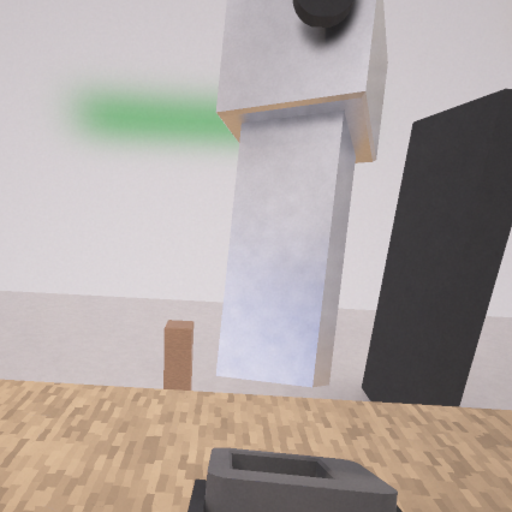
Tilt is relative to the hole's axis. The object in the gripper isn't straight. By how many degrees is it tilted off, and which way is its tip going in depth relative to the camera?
2°, tip away from the camera

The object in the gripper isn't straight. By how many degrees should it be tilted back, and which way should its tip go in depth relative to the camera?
2°, tip toward the camera

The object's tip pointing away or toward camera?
away

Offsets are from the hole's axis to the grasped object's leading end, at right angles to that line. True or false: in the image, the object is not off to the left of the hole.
False

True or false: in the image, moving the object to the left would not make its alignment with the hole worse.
False

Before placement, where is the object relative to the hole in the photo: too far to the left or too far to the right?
It's too far to the left.
